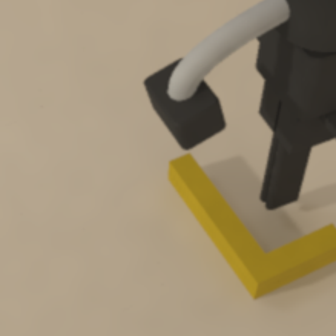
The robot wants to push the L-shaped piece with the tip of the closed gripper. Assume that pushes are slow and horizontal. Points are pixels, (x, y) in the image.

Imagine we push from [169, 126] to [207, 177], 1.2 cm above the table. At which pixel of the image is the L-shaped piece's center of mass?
[246, 233]

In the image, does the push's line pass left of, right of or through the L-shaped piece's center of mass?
Through it

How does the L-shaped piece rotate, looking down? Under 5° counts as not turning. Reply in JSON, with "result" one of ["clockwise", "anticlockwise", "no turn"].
{"result": "no turn"}
